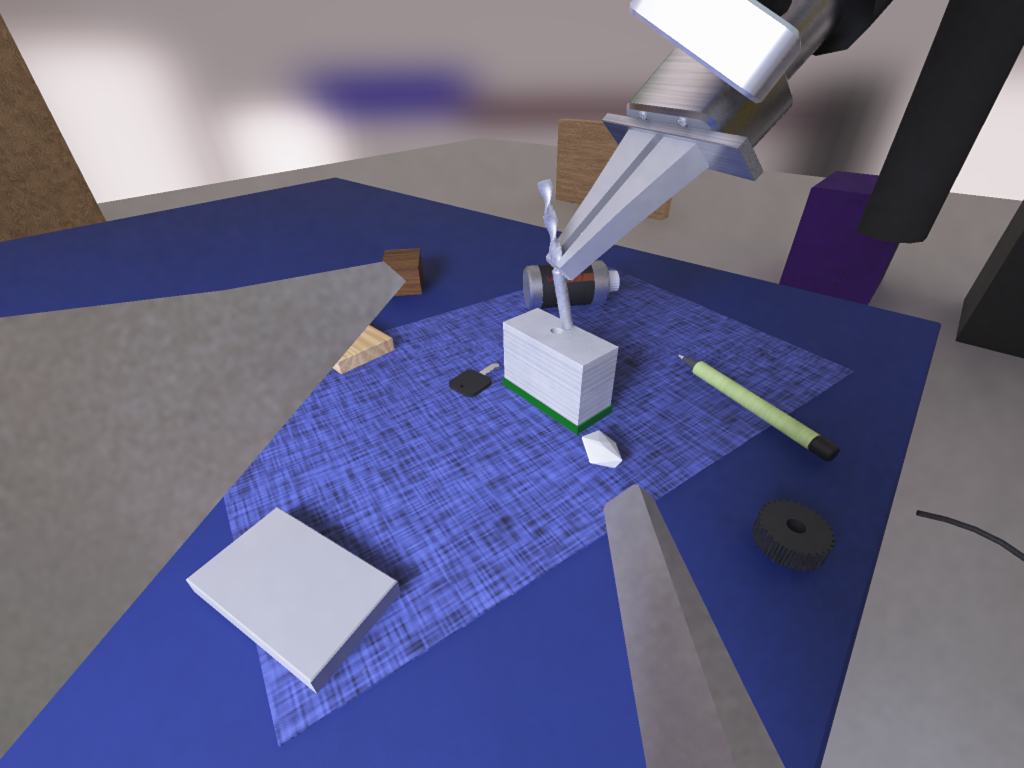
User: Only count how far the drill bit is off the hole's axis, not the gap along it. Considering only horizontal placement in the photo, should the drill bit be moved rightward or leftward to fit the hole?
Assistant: It should be moved leftward.
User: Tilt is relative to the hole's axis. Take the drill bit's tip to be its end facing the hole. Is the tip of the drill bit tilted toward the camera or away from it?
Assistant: away
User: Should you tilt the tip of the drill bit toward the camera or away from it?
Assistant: toward
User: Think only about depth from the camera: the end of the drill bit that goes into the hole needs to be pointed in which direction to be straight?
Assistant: Toward the camera
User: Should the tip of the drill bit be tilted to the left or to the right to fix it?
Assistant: The tip should be tilted to the left.
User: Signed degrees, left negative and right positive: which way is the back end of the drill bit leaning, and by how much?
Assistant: -11°
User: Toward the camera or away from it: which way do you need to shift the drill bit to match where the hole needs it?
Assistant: Toward
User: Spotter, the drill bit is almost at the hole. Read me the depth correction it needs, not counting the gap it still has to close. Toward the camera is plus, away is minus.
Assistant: +3.8 mm
